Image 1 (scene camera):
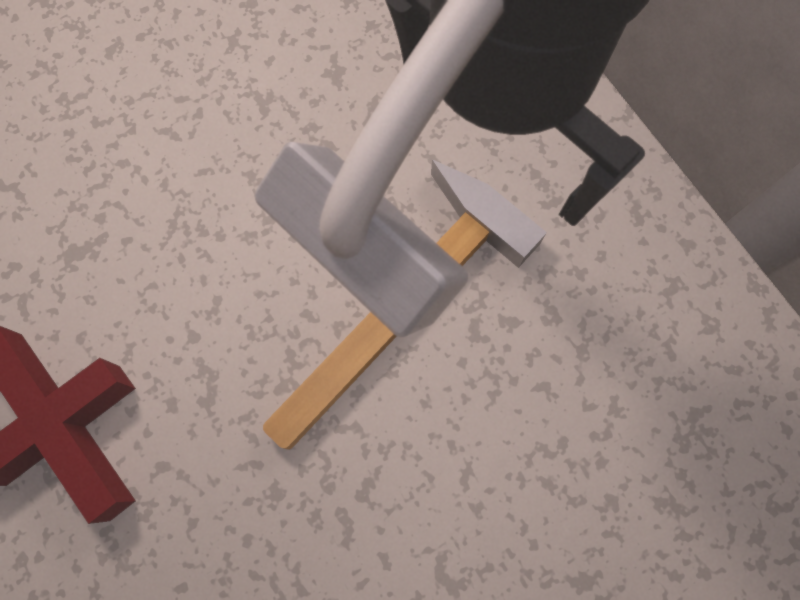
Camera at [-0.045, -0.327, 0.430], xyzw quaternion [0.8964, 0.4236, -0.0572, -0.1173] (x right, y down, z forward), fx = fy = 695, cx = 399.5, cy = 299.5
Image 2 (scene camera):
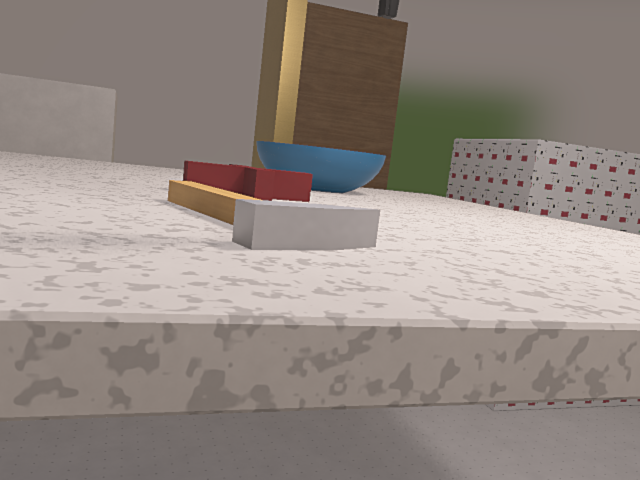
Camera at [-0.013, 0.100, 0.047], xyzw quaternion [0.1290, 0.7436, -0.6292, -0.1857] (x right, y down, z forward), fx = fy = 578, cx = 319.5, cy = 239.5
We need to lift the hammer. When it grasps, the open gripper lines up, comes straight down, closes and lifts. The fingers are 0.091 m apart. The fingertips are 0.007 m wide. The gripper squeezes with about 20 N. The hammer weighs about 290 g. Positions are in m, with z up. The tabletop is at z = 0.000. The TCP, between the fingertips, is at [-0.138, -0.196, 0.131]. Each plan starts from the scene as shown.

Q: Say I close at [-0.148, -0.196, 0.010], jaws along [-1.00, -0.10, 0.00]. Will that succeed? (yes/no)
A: yes

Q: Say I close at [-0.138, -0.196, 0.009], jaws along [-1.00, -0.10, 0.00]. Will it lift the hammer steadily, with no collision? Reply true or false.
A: true

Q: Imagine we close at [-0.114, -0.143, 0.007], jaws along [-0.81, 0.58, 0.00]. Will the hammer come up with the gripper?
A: No.

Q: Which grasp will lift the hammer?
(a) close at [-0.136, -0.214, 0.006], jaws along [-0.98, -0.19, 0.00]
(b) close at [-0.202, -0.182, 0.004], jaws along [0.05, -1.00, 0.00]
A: (a)

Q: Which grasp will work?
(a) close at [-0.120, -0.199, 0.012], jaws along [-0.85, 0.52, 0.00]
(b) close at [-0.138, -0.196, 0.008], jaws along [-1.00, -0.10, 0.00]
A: (b)

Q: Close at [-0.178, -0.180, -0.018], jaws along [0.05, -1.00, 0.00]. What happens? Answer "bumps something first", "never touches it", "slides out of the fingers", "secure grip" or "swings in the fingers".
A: bumps something first

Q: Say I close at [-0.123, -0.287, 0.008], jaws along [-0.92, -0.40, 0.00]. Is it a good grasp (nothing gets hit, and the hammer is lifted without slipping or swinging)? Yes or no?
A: No
